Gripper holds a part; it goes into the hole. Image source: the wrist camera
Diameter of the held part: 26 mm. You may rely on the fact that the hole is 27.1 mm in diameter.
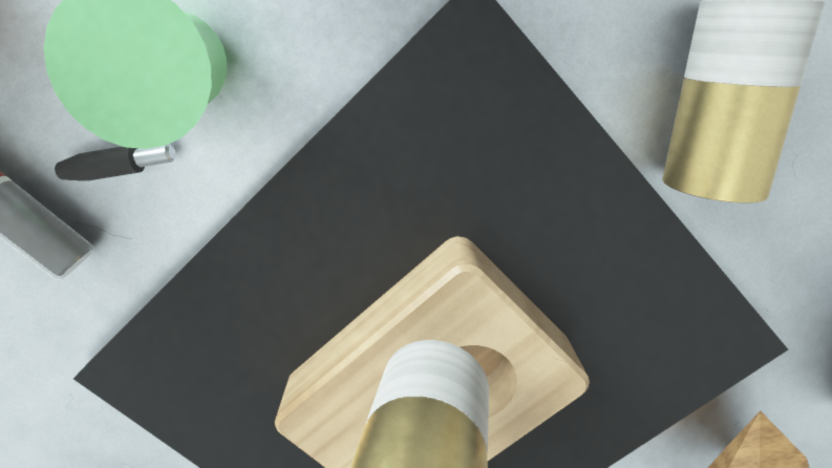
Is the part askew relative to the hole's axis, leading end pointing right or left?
right
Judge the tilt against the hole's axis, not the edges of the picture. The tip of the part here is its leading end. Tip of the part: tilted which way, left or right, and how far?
10° to the right
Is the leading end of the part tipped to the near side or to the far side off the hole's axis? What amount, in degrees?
3° to the far side
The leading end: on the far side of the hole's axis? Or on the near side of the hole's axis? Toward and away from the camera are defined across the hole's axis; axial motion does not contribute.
near side
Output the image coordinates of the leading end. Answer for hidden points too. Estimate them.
(435, 385)
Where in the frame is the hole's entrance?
(470, 384)
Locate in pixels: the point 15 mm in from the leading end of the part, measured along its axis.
(427, 430)
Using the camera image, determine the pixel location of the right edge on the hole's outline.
(517, 378)
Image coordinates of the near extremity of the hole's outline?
(465, 345)
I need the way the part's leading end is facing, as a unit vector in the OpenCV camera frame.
[0.19, -0.28, 0.94]
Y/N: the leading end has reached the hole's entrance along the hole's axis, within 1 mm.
no
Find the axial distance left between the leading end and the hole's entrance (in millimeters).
18.9
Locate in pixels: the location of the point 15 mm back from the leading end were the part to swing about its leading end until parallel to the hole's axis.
(440, 433)
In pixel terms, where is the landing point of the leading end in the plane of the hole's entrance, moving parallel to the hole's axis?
(431, 338)
